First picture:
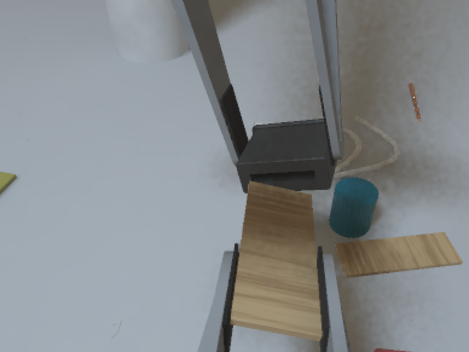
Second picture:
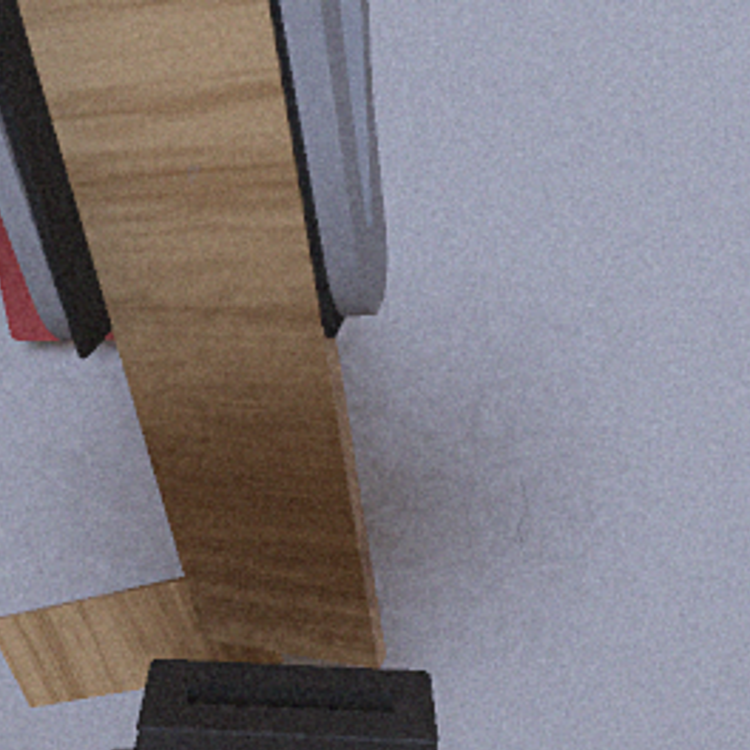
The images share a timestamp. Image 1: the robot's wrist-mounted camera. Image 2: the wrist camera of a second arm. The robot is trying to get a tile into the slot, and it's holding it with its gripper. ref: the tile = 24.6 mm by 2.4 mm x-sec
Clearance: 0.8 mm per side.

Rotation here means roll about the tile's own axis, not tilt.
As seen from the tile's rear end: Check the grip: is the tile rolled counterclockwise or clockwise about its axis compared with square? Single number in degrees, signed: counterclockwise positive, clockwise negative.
-12.7
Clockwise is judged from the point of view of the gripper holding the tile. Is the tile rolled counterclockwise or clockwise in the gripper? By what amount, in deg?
Clockwise, 12.7 degrees
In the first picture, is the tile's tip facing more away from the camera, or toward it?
Away
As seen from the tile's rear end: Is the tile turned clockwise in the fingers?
Yes
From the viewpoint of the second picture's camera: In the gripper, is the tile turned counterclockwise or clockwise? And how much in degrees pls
Clockwise, 12.7 degrees
